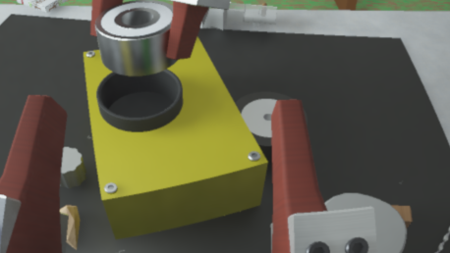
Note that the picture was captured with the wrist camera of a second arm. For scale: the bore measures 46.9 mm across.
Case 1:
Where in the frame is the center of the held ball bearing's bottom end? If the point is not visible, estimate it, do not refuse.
(141, 52)
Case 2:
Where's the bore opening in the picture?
(139, 89)
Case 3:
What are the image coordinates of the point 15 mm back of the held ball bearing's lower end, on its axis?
(138, 29)
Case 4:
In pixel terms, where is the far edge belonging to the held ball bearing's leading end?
(139, 32)
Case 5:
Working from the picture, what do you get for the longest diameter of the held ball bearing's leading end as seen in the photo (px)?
81
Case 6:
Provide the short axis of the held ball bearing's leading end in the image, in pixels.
43
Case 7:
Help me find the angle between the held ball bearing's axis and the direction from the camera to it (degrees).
58
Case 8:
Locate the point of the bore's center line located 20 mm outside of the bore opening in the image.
(135, 62)
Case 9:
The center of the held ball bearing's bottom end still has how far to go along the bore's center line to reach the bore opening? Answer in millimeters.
25.0 mm
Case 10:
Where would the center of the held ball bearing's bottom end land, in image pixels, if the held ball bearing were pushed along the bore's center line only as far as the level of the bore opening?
(145, 85)
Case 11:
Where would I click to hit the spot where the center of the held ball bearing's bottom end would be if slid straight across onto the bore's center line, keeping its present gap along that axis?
(134, 55)
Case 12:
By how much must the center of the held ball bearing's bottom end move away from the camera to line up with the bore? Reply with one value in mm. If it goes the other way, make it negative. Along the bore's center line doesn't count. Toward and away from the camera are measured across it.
-2.5
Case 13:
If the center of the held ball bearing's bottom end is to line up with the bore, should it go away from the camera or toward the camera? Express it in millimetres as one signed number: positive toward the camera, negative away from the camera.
2.5
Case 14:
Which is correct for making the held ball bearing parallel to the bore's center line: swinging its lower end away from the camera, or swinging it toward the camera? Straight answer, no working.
away
